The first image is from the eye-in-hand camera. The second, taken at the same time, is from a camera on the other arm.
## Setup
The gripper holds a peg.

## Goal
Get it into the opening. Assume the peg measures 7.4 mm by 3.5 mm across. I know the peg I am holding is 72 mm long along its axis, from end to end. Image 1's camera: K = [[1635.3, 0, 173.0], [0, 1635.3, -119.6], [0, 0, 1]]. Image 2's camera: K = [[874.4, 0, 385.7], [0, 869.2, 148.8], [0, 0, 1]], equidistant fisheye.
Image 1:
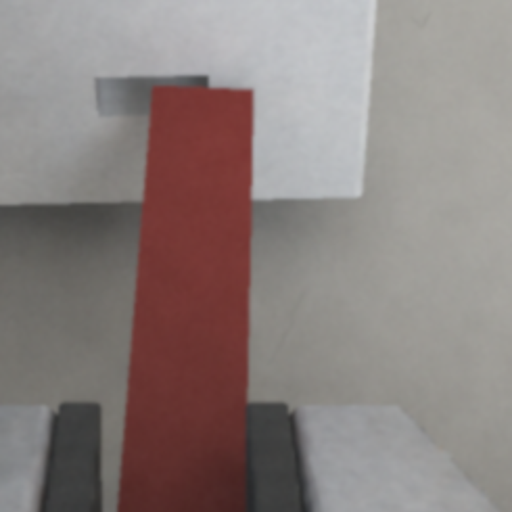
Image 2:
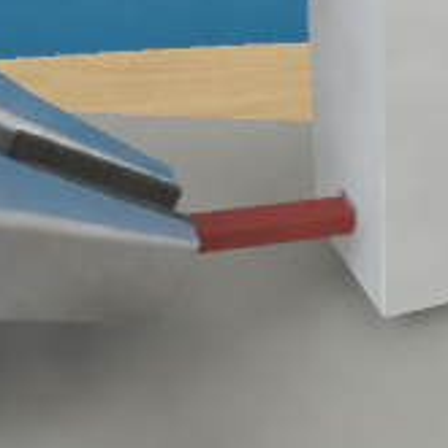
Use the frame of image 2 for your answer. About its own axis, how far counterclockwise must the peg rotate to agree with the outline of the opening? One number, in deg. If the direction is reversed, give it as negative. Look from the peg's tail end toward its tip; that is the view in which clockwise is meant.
2
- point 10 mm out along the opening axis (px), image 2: (294, 217)
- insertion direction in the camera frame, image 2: [0.93, -0.16, 0.34]
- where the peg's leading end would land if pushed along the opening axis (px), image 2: (355, 212)
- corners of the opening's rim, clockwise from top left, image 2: (340, 186), (356, 206), (357, 229), (341, 208)
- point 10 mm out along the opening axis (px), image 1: (151, 208)
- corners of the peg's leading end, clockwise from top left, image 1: (152, 85), (254, 89), (252, 121), (152, 117)
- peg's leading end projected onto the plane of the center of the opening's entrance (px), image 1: (202, 88)
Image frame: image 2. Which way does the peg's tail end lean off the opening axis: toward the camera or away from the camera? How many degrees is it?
away, 1°
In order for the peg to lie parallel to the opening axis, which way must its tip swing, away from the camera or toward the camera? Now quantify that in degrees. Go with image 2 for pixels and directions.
away, 1°
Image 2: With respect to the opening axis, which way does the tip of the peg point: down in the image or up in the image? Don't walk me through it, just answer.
down
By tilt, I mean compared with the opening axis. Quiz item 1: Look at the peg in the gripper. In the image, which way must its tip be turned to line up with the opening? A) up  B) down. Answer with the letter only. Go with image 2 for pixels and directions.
A
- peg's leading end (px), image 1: (202, 103)
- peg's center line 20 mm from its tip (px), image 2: (233, 228)
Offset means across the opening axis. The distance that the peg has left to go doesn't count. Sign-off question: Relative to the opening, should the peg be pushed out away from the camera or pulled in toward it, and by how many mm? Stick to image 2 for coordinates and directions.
Out away from the camera, 3.6 mm
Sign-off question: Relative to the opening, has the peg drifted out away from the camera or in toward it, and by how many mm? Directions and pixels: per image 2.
In toward the camera, 3.6 mm
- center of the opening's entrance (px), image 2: (348, 207)
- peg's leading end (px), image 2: (347, 214)
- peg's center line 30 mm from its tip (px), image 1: (183, 489)
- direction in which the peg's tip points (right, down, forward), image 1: [0.05, -0.66, 0.75]
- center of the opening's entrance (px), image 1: (152, 96)
